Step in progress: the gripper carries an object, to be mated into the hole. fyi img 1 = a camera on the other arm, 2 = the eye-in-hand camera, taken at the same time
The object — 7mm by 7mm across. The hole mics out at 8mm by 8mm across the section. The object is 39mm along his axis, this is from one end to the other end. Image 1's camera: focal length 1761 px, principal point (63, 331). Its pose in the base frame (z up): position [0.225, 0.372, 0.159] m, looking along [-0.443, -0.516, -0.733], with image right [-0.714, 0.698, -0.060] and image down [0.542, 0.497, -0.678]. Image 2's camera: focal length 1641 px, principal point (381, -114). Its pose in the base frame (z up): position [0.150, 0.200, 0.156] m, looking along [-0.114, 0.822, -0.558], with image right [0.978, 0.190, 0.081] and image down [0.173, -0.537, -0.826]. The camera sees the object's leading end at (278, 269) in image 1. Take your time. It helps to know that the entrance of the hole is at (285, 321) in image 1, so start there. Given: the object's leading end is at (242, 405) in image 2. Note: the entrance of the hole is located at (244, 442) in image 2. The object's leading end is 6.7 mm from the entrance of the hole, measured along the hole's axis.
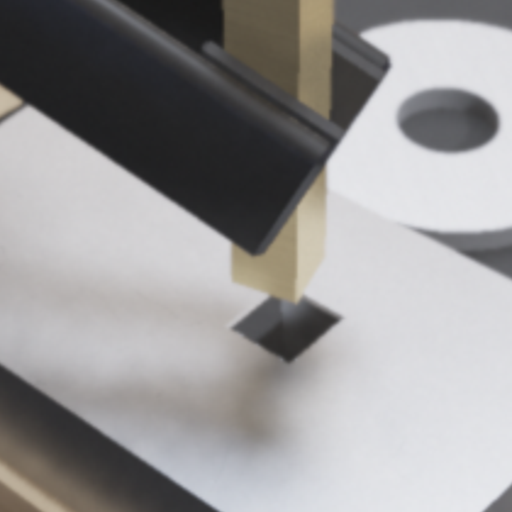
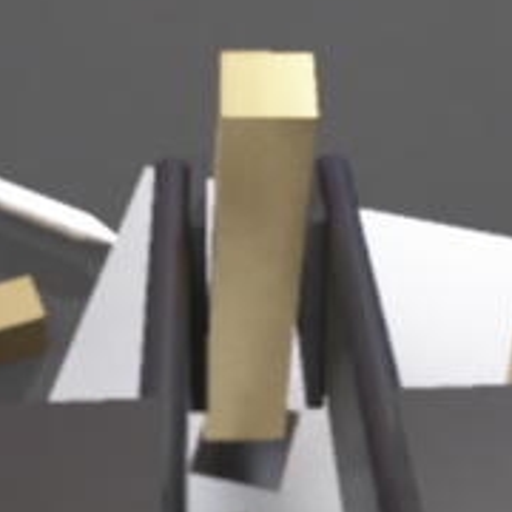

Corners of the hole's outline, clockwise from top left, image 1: (229, 325), (281, 284), (341, 317), (289, 361)
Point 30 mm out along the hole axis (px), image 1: (275, 81)
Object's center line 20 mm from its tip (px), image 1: (278, 115)
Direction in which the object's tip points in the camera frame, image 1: [0.09, 0.68, 0.73]
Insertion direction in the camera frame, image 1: [0.12, 0.72, 0.69]
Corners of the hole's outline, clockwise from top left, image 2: (214, 396), (297, 414), (276, 489), (190, 470)
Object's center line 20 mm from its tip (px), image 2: (254, 253)
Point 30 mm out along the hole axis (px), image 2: (249, 232)
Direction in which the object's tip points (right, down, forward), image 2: [-0.10, 0.81, 0.58]
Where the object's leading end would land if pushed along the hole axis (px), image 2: (241, 448)
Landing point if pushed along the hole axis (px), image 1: (280, 318)

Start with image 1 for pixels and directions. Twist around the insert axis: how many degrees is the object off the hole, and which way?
16°, counterclockwise

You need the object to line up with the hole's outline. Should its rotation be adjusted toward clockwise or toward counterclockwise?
It should be adjusted toward clockwise.

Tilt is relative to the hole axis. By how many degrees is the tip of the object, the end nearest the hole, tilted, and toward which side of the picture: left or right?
2° to the left

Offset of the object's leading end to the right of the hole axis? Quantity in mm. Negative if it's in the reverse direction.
0

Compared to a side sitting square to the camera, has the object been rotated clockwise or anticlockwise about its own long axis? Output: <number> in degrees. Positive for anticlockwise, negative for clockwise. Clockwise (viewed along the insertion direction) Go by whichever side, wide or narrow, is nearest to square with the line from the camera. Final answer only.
-24

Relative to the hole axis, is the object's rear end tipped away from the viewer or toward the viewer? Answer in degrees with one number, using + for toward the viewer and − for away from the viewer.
3

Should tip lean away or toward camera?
toward
